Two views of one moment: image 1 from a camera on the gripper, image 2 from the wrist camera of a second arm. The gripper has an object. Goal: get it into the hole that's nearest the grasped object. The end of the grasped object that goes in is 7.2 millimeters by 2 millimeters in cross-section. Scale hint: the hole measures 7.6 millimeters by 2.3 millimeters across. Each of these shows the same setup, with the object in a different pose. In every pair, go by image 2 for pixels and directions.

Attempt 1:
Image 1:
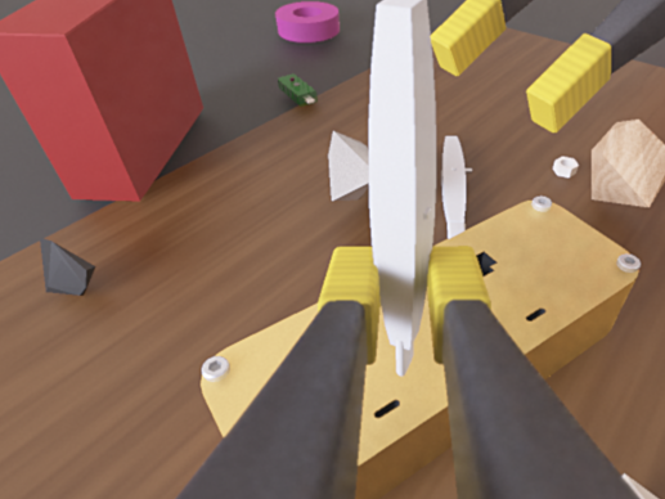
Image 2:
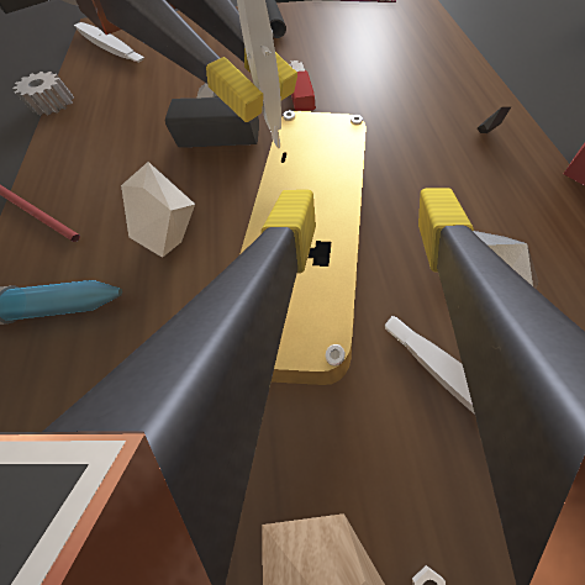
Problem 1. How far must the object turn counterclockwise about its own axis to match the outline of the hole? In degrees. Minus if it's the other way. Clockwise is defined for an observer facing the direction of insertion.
-33
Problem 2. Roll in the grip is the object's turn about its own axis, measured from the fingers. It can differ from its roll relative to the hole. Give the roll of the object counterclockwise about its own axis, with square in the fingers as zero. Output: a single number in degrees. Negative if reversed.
-22
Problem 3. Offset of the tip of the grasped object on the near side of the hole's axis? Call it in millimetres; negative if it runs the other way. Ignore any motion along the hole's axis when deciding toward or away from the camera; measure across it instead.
5
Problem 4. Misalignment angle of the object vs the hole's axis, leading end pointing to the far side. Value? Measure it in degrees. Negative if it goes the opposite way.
1
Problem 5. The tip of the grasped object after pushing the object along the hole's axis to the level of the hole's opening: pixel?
[281, 165]

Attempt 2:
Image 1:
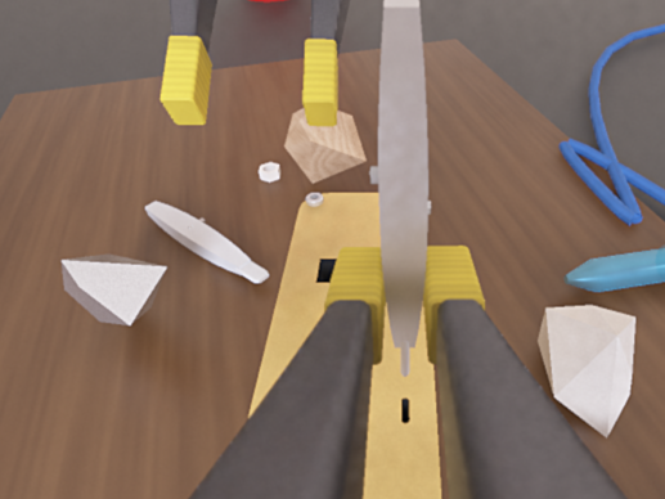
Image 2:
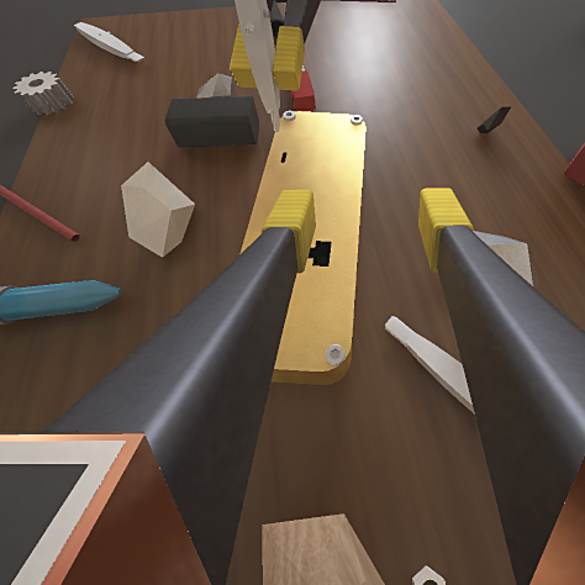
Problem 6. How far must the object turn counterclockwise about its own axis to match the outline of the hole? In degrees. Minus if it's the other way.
0
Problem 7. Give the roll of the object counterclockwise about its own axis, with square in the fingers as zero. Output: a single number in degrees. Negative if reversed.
0
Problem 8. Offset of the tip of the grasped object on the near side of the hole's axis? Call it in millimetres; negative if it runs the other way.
0
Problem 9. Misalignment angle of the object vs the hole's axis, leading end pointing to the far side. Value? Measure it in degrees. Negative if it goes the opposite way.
0
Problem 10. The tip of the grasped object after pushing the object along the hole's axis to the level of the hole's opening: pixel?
[283, 157]

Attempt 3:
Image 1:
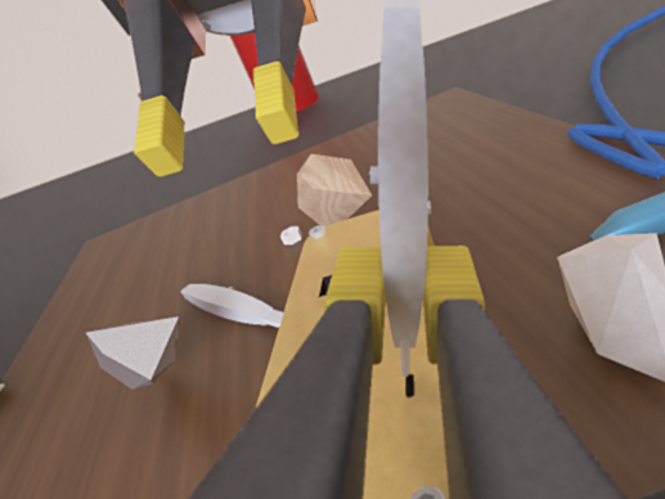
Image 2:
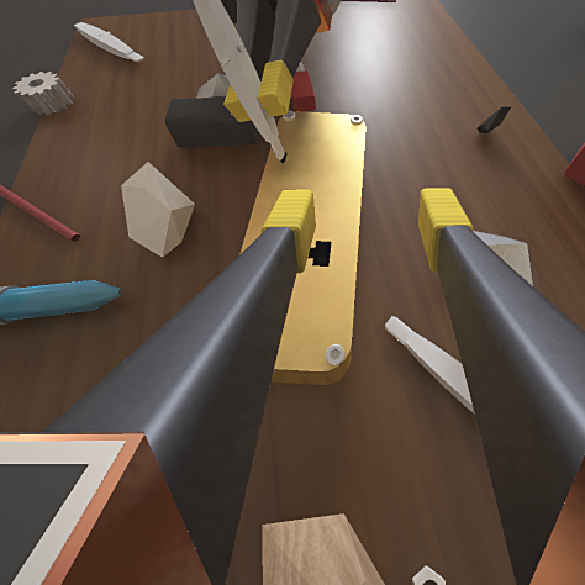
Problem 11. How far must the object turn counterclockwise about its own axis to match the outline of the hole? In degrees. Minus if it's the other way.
3
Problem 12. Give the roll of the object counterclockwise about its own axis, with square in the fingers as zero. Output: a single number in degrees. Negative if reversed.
0
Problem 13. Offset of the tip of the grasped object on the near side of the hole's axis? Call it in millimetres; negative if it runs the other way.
3
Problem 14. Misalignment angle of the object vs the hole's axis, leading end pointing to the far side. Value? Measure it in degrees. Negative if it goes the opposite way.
-16
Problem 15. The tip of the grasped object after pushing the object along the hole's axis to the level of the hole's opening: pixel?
[282, 161]

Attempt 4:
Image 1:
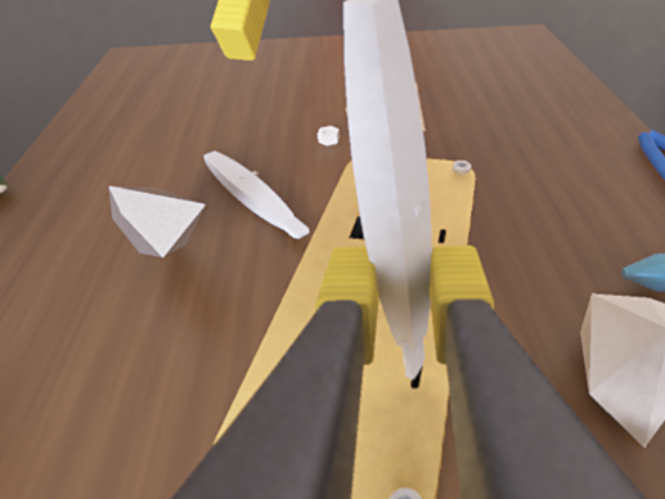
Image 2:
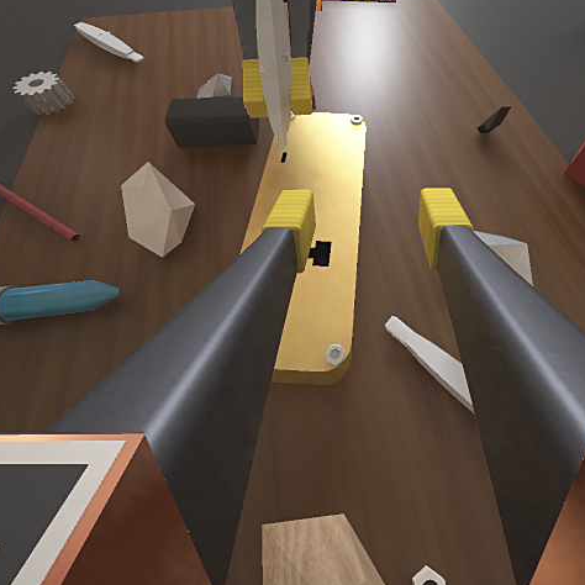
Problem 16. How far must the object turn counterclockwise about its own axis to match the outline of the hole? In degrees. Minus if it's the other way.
20
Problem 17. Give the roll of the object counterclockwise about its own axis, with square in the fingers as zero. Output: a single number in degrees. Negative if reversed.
-30
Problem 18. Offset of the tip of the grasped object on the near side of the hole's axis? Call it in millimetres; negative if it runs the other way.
-2
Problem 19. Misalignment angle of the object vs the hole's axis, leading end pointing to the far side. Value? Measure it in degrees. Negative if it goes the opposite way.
3
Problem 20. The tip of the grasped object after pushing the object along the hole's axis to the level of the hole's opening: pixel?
[284, 155]

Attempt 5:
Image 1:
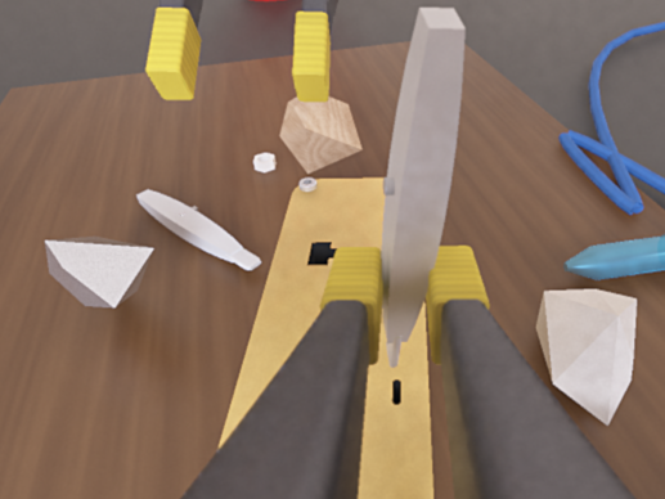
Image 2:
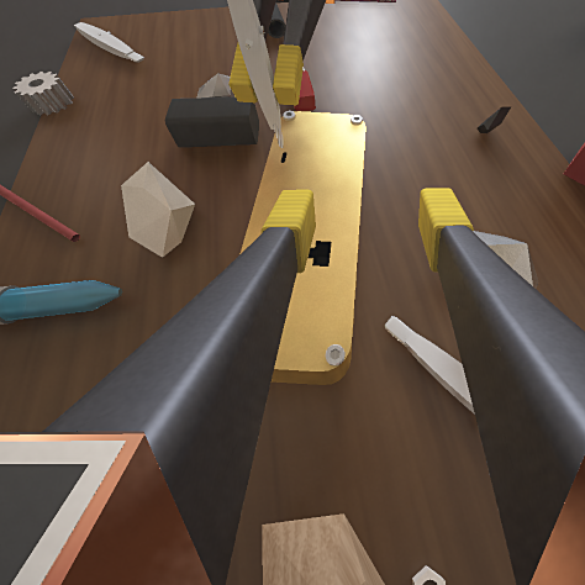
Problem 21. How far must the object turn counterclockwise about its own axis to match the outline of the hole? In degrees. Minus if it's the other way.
-10
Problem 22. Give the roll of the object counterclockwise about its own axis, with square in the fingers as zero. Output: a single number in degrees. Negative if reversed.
10
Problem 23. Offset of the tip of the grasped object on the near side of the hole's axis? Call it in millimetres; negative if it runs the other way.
2
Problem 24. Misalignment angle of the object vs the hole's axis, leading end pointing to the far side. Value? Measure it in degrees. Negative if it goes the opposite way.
-8
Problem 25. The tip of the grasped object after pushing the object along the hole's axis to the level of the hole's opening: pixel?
[285, 160]
